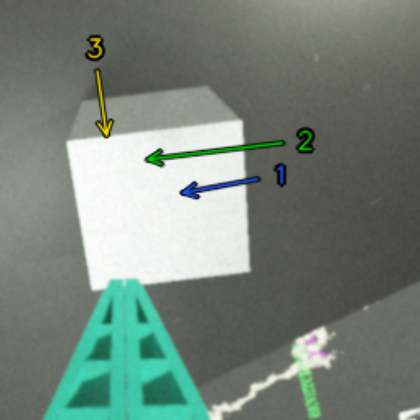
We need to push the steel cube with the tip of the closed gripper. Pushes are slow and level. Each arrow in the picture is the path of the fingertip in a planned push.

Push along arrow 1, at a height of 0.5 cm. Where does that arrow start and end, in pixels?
From [258, 179] to [183, 192]

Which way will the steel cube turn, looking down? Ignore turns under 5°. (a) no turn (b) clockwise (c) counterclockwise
b
